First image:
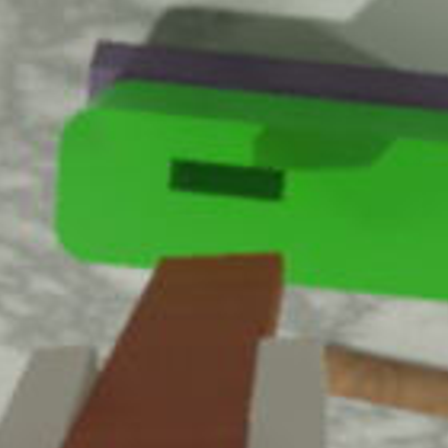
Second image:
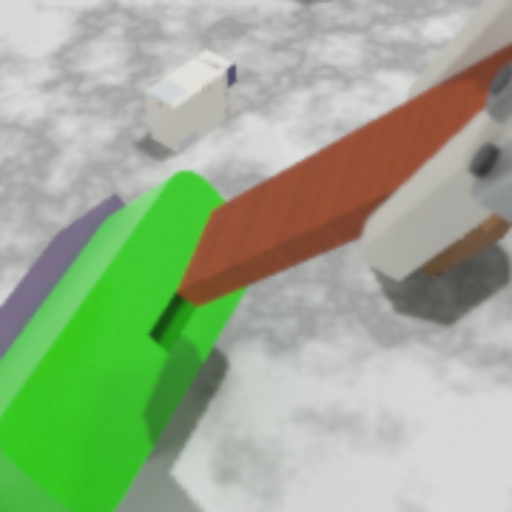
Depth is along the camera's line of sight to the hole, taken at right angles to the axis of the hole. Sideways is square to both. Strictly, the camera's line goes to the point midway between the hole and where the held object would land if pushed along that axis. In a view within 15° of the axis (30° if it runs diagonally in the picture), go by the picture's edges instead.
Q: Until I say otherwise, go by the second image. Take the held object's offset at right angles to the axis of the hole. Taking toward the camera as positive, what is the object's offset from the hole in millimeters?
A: 8.1 mm
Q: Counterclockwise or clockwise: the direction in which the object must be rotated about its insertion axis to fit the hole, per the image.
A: clockwise
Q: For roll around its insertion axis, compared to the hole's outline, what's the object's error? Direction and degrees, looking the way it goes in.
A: Counterclockwise 9°
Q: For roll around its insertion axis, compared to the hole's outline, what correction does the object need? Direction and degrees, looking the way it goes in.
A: Clockwise 9°
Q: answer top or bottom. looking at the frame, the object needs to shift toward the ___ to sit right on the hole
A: bottom
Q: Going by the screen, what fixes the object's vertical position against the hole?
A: Bring it lower
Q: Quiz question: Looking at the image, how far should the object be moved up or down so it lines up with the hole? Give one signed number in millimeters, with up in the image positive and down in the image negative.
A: -8.7 mm
